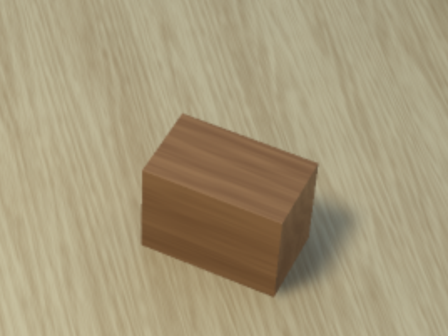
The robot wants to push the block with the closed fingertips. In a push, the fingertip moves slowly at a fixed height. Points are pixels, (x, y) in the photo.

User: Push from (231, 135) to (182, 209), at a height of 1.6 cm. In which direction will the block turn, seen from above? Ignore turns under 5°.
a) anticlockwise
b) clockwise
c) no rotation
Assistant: a
